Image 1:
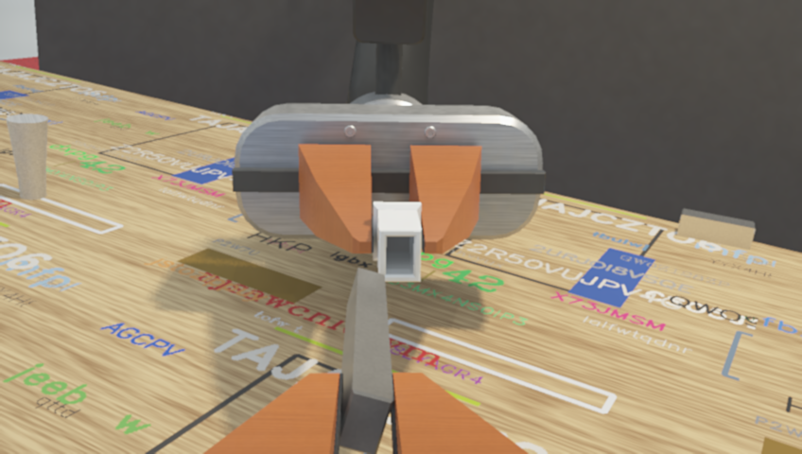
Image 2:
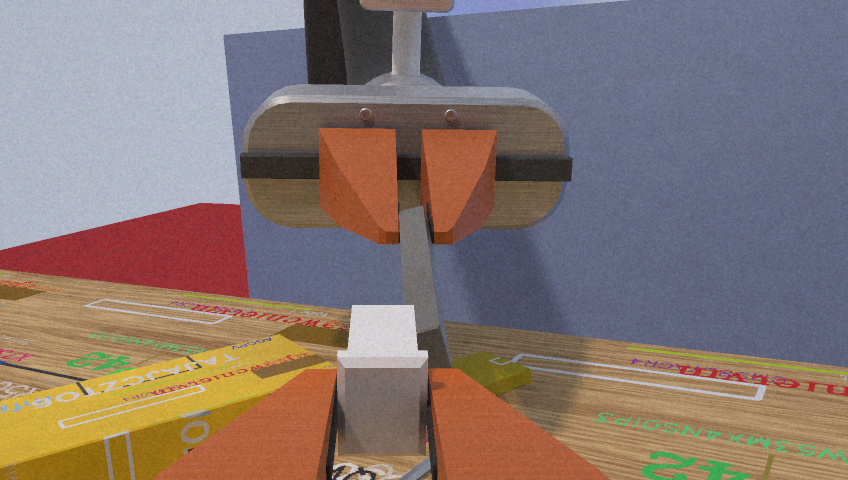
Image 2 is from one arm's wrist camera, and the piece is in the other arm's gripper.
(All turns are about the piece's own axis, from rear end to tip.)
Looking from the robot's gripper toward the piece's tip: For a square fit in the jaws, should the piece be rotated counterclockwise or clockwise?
Counterclockwise
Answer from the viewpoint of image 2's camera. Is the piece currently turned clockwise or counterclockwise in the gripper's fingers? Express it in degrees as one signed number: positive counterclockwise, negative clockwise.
16
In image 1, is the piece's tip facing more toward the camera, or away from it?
Away
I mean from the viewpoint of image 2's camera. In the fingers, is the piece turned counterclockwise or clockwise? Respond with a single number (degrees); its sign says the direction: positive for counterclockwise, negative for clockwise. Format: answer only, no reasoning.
16
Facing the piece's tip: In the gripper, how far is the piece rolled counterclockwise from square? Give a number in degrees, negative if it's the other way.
16
